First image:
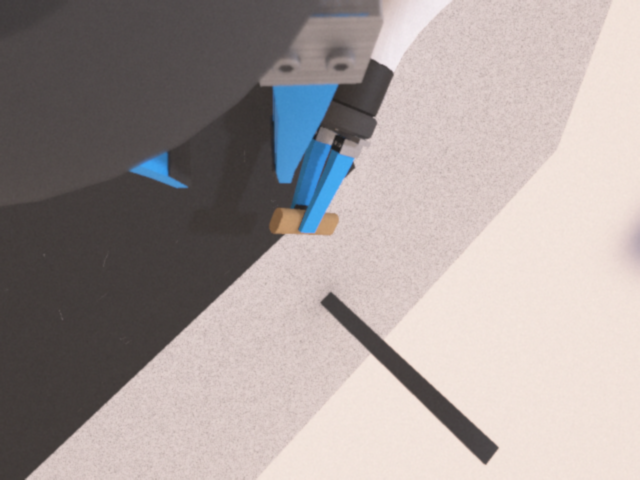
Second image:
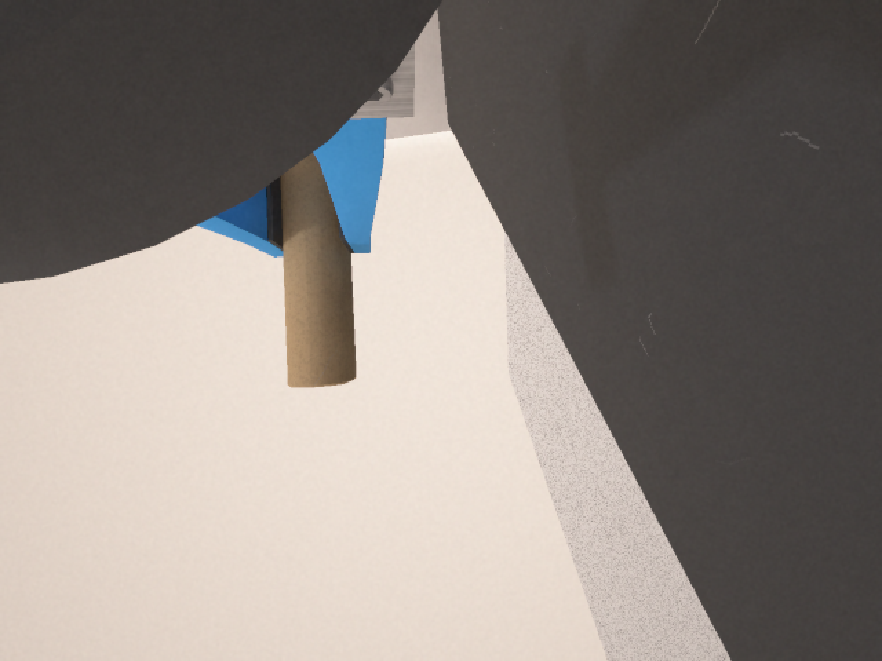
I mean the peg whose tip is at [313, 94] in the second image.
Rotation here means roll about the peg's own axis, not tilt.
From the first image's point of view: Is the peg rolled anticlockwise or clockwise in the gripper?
clockwise
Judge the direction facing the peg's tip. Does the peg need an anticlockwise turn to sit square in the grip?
yes
